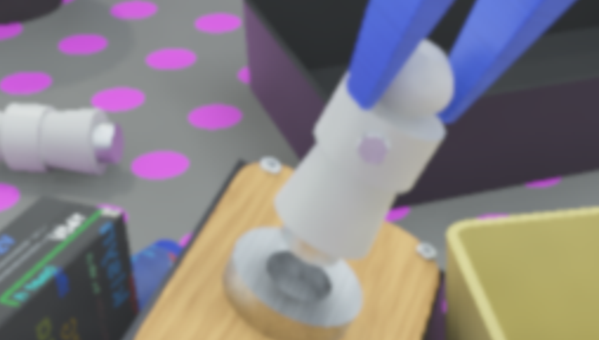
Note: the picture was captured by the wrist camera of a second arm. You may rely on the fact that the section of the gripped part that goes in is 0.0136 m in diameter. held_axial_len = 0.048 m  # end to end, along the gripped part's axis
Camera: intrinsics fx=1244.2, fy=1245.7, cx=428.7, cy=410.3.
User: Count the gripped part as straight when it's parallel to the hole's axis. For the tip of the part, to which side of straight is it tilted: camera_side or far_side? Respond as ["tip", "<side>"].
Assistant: ["tip", "camera_side"]

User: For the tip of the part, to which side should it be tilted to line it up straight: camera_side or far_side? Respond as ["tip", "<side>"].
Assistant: ["tip", "far_side"]

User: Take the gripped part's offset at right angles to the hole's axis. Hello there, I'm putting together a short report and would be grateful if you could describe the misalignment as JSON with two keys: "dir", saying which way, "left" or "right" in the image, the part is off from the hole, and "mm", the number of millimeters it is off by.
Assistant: {"dir": "left", "mm": 1.1}

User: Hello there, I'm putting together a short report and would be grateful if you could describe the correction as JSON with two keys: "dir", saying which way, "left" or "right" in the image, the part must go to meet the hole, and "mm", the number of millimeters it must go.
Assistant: {"dir": "right", "mm": 1.1}

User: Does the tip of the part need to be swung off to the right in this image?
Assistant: Yes.
